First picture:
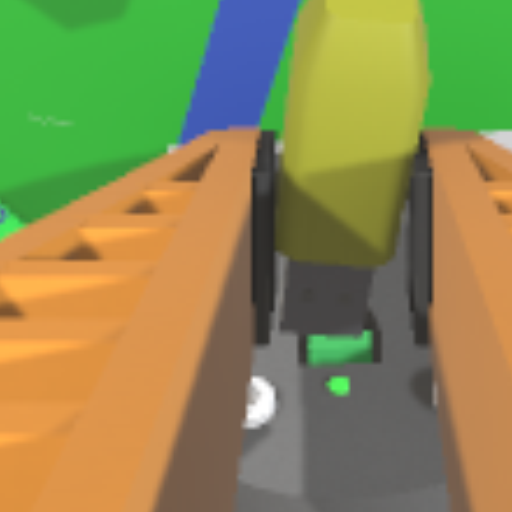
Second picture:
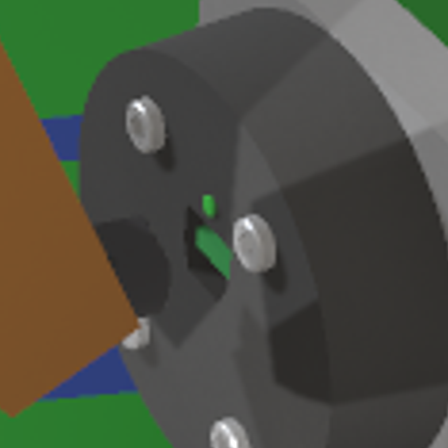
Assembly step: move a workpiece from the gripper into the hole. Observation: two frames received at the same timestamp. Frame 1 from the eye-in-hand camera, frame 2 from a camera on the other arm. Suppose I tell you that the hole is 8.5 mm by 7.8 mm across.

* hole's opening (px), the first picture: [339, 334]
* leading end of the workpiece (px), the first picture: [320, 309]
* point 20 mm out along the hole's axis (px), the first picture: [325, 192]
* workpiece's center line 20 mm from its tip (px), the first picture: [344, 159]
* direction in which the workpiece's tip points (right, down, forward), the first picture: [-0.12, 0.78, 0.62]
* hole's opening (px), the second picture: [206, 256]
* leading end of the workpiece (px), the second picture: [156, 267]
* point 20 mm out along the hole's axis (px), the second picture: [27, 319]
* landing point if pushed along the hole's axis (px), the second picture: [215, 246]
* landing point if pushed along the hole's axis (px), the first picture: [324, 353]
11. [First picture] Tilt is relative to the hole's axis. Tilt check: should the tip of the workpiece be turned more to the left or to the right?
right
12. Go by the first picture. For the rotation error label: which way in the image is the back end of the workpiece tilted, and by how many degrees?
Right, 10°
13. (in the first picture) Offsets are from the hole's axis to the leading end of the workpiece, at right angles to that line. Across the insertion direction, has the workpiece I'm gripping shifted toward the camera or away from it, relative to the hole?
It has shifted toward the camera.
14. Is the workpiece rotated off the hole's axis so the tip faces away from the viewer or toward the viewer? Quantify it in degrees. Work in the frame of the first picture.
1° away
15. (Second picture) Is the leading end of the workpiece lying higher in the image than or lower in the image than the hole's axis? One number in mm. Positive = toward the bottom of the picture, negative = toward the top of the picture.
-0.6
